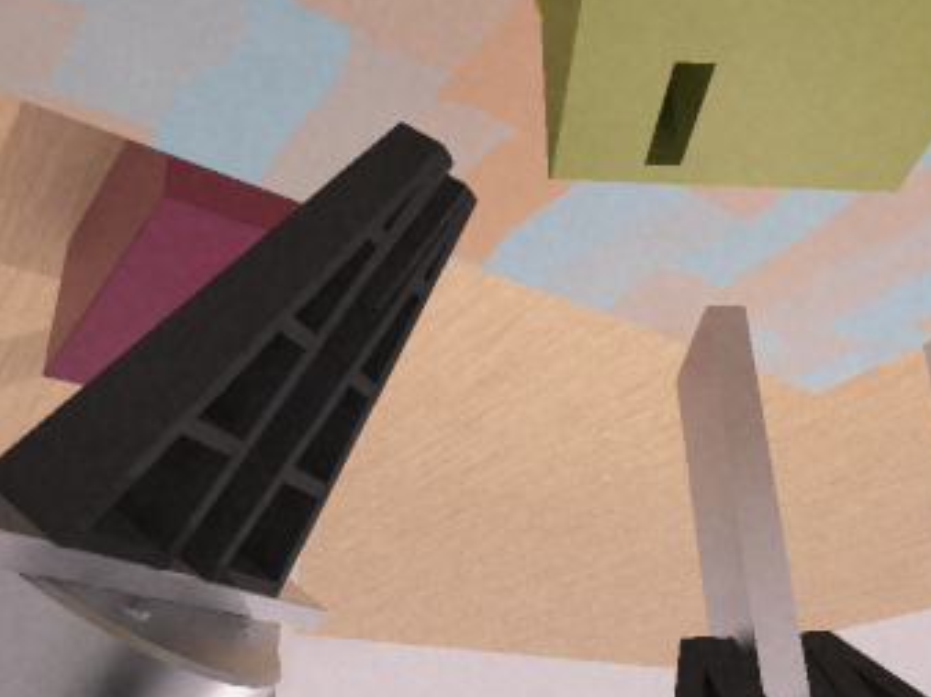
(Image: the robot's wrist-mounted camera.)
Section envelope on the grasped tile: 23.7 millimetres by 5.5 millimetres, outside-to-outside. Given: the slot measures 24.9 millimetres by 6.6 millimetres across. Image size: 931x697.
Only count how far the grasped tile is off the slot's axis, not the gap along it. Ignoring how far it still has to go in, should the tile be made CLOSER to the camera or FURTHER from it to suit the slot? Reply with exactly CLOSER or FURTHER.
FURTHER
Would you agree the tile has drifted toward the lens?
Yes
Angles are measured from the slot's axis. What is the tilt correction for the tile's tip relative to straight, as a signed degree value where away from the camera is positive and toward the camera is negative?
+2°
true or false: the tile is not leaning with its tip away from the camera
true
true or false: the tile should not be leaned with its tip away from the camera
false
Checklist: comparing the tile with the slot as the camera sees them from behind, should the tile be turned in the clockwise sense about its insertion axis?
Yes
